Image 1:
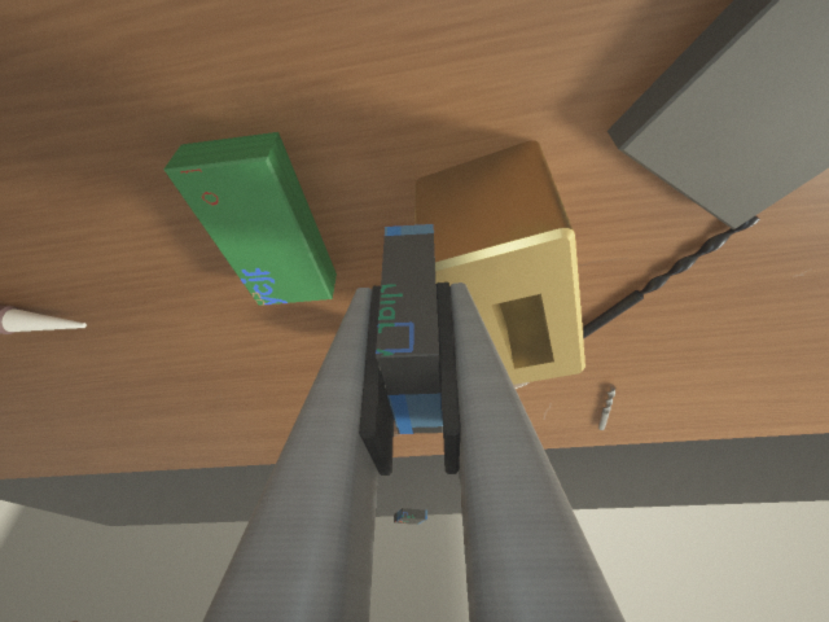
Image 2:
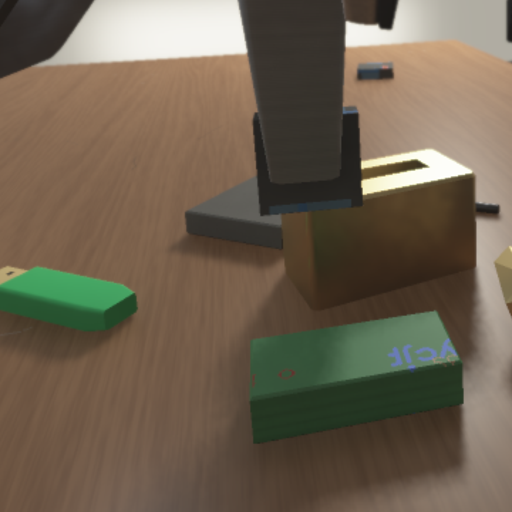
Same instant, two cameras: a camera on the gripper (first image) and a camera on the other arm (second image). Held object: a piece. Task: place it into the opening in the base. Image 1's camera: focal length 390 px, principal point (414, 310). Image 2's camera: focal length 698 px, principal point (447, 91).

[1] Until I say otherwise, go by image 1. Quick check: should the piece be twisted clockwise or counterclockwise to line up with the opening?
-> counterclockwise

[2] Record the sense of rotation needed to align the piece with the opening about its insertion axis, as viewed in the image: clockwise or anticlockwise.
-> anticlockwise

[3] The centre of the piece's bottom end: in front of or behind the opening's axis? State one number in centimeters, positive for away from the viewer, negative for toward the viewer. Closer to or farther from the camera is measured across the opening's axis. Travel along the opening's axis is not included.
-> -2.51

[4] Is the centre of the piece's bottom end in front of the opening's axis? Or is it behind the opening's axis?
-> In front
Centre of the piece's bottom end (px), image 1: (414, 278)
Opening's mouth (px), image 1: (526, 336)
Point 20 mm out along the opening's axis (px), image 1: (543, 415)
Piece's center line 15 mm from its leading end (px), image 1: (415, 341)
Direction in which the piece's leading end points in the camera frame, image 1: [0.00, -0.78, 0.62]
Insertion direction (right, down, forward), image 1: [0.00, -0.78, 0.62]
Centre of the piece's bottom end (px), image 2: (312, 205)
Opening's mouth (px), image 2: (382, 170)
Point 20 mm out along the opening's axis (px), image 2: (379, 108)
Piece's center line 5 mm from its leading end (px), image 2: (310, 188)
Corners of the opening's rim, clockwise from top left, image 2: (331, 174), (416, 158), (431, 167), (343, 183)
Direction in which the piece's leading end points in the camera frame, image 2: [0.02, 0.98, 0.22]
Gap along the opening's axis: 0.01 cm
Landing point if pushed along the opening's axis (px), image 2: (312, 206)
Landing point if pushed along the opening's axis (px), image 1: (414, 278)
